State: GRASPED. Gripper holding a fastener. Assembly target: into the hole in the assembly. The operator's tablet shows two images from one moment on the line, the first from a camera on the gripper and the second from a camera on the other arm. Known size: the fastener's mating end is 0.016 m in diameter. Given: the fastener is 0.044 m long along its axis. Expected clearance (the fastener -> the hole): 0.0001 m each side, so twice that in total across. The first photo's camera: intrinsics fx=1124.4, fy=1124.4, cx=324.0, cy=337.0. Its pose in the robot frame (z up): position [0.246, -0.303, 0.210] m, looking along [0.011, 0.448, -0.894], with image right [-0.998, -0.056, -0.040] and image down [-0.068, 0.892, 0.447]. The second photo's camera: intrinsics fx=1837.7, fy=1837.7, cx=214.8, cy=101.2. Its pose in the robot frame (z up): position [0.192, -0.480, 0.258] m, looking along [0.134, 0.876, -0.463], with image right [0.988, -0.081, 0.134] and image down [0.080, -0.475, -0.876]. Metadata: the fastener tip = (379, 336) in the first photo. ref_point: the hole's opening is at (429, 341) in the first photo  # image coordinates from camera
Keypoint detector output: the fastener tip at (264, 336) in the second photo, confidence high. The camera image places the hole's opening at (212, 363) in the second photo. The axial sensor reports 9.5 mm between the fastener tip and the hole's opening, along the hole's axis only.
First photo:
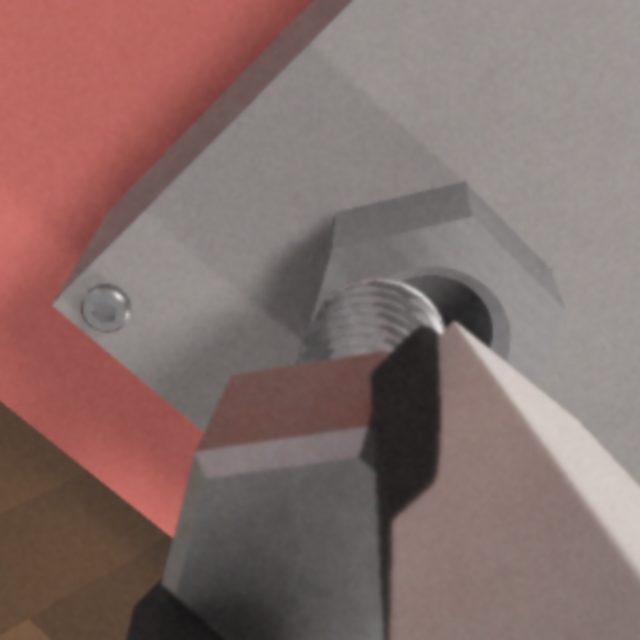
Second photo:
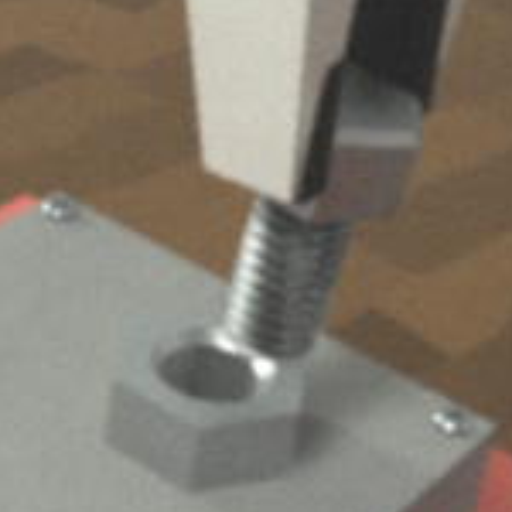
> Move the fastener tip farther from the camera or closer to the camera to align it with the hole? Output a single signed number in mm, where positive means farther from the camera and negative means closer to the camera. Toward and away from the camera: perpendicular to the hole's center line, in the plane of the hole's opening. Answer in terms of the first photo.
6
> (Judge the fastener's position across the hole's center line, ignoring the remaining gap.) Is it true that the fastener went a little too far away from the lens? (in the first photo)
No
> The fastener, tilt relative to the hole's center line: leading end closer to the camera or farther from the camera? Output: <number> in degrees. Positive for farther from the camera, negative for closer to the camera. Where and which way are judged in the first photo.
0
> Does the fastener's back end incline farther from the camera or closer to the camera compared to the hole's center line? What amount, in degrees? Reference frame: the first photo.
0 deg
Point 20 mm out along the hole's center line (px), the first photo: (437, 423)
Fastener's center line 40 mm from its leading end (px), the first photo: (324, 549)
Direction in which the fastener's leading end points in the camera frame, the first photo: [0.16, -0.45, 0.88]
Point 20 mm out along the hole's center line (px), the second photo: (229, 260)
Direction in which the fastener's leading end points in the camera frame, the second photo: [-0.25, 0.87, 0.43]
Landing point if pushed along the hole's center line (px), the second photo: (256, 385)
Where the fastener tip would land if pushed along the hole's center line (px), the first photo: (379, 301)
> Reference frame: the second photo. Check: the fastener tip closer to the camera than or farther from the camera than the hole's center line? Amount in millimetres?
Closer, 4 mm
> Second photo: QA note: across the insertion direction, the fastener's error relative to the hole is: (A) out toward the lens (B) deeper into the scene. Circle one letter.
A
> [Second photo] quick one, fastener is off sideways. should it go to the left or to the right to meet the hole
to the left
